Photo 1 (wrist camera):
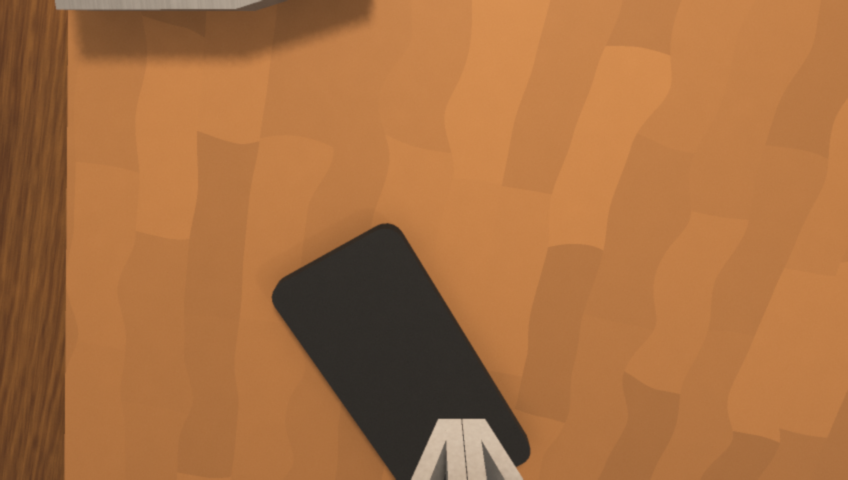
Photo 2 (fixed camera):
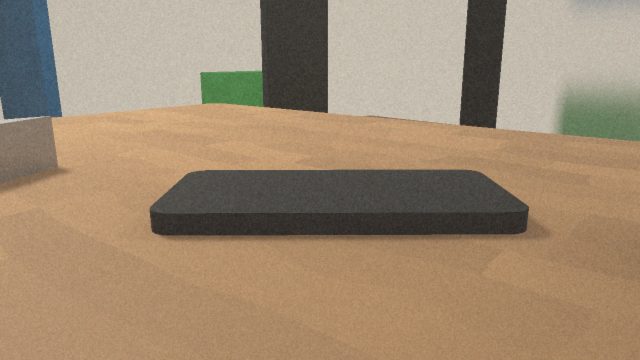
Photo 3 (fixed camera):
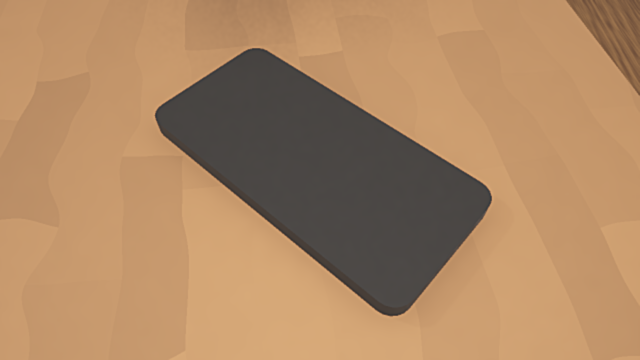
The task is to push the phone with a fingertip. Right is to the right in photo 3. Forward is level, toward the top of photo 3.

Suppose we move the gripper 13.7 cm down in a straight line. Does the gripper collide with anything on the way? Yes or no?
No
